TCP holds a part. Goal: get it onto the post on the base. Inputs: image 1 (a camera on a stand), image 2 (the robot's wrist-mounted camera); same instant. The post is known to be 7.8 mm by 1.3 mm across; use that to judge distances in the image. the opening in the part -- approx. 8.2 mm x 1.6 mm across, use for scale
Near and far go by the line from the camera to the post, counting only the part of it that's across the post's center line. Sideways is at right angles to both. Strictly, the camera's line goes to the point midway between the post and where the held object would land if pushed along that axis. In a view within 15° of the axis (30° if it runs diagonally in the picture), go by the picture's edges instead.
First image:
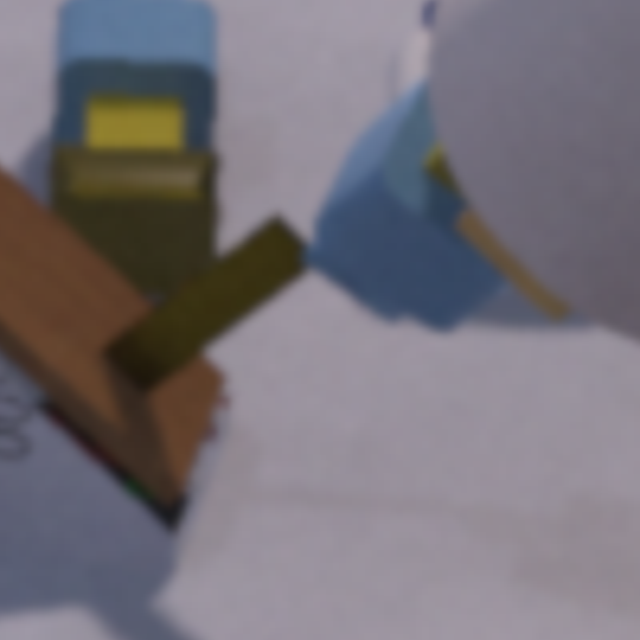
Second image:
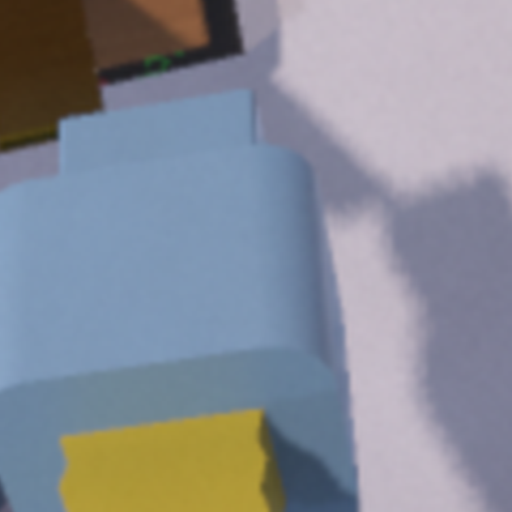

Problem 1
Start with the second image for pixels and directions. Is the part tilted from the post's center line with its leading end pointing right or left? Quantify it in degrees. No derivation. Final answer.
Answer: 8 degrees right

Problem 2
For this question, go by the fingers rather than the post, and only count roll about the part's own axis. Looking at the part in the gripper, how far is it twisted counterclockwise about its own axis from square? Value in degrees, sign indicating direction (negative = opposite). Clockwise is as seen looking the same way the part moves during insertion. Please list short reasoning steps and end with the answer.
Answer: Across its leading end, its midline runs from [70, 151] to [260, 120]
Square in the fingers, that would run from [67, 139] to [261, 133]
So it's rolled about 10° counterclockwise
=> 10

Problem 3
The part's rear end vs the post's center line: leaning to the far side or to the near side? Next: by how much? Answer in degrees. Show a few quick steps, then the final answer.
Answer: If it were straight, the part would be seen about 25° from end-on
It's seen about 44° from end-on
Its rear end leans 44 - 25 = 19° to the far side, so its leading end points to the near side
=> 19 degrees to the far side

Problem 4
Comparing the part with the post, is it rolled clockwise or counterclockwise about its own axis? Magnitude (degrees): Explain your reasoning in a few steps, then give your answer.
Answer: Across its leading end, its midline runs from [70, 151] to [260, 120]
Matched to the post, that would run from [69, 149] to [261, 122]
So it's rolled about 2° counterclockwise
=> 2 degrees counterclockwise

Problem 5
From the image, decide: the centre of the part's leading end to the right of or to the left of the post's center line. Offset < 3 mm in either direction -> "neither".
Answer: right
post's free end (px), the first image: [300, 236]
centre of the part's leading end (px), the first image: [356, 275]
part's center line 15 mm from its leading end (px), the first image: [421, 220]
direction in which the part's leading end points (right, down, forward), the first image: [-0.43, 0.33, 0.84]
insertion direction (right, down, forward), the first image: [-0.65, 0.46, 0.60]
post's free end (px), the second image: [51, 135]
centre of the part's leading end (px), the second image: [164, 136]
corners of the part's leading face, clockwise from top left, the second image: [58, 116], [252, 84], [268, 155], [81, 185]
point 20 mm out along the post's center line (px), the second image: [73, 276]
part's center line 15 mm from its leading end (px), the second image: [170, 305]
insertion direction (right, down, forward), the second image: [-0.10, -0.61, 0.78]
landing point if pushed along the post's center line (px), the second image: [161, 124]
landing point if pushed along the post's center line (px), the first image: [344, 283]

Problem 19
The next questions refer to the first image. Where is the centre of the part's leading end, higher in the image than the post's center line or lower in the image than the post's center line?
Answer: lower
